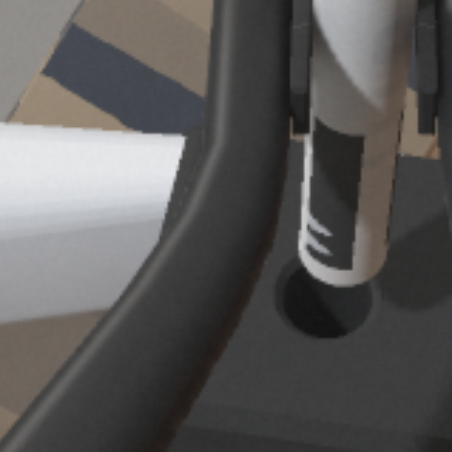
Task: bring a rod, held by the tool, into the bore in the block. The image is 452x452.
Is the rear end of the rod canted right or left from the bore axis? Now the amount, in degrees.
right, 1.8 degrees
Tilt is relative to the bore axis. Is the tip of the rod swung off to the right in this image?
No.
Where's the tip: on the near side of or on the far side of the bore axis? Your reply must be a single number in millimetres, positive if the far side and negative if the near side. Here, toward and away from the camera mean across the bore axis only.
-3.1
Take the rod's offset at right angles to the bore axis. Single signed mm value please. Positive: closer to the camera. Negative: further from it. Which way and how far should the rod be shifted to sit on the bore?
-3.1
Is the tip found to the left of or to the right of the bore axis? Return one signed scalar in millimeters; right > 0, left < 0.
1.2
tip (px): (343, 246)
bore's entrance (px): (327, 293)
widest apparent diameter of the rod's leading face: 88 px
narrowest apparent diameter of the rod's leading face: 77 px
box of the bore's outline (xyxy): [282, 254, 372, 334]
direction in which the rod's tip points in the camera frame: [-0.06, 0.71, 0.70]
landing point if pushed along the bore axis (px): (340, 326)
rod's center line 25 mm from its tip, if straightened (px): (348, 45)
